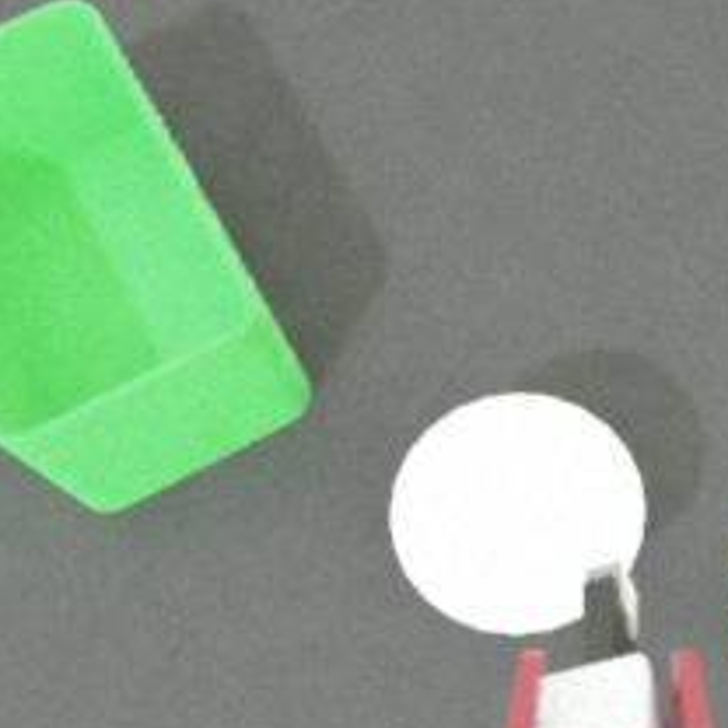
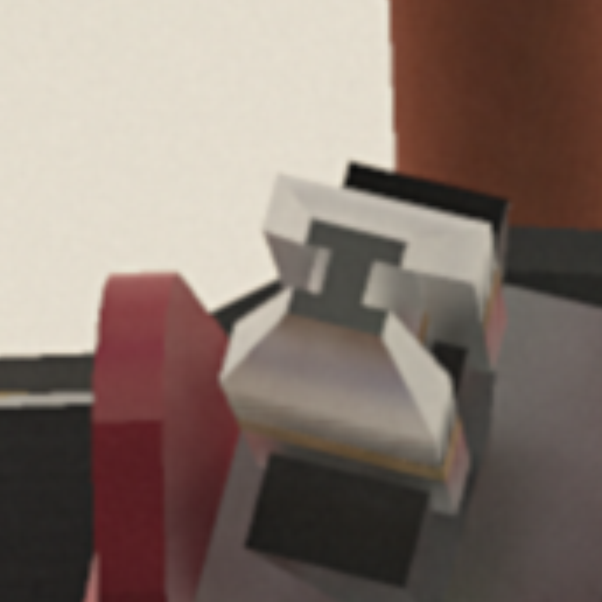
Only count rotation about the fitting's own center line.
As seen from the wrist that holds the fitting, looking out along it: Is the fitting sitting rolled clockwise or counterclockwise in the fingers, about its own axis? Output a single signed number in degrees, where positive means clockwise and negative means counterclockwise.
-16.6
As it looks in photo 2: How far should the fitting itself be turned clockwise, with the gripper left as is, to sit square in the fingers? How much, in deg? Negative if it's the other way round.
-16.6
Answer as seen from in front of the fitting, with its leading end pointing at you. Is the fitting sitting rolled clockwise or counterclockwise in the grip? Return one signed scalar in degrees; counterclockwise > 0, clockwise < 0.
-16.6
